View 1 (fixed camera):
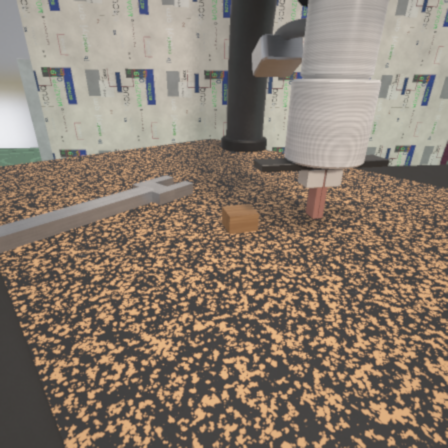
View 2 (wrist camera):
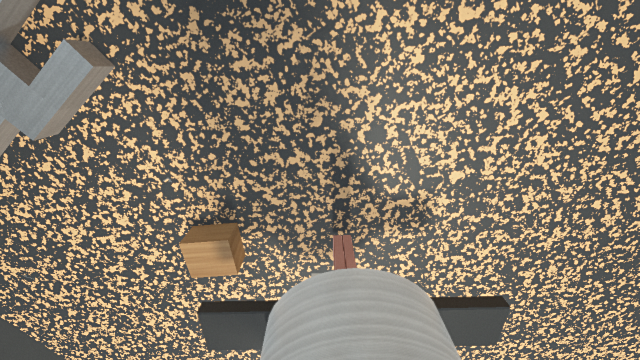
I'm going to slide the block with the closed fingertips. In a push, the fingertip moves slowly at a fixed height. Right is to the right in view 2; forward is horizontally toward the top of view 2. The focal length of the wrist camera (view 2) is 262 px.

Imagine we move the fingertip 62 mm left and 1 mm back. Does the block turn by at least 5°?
No
